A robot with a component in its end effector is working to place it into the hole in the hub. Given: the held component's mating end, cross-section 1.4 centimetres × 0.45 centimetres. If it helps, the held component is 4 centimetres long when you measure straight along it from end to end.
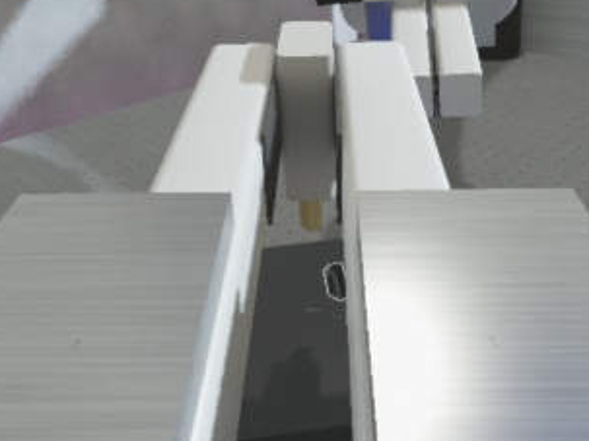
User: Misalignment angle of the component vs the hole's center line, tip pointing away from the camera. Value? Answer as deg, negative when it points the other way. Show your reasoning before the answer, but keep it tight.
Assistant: If it were straight, the component would be seen about 60° from end-on
It's seen about 51° from end-on
Its upper end leans 60 - 51 = 9° nearer to the camera, so its tip points further from the camera
Answer: 9

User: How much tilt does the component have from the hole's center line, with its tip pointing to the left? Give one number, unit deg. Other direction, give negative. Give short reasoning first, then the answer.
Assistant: Tip at (311, 210)
30 mm back along its center line: (307, 86)
If it were straight, that would be at (301, 77)
The difference has a component of 5.4 px to the right
At about 5.12 px/mm, that's 5.4 / 5.12 = 1.1 mm
Its upper end leans asin(1.1 / 30) = 2° that way, so its tip points to the left
Answer: 2

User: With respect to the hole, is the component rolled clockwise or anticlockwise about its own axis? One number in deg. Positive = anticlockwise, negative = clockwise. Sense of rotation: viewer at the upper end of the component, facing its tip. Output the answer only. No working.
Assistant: -8

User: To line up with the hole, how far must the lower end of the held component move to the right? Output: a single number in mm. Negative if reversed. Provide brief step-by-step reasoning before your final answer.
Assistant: Tip at (311, 210), hole at (336, 281)
Gap along the axis ≈ 30.3 mm
Pushed straight in, it lands at (319, 325)
Its miss has a component of 19.1 px to the left
Scale that way ≈ 4.06 px/mm
Offset = 19.1 / 4.06 = 4.7 mm
Answer: 4.7

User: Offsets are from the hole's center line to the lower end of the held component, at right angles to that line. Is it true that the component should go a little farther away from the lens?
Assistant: Yes

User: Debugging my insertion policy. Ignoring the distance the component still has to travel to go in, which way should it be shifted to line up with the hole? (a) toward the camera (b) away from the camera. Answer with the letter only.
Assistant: b
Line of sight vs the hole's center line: 53°
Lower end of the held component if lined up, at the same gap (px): (329, 176)
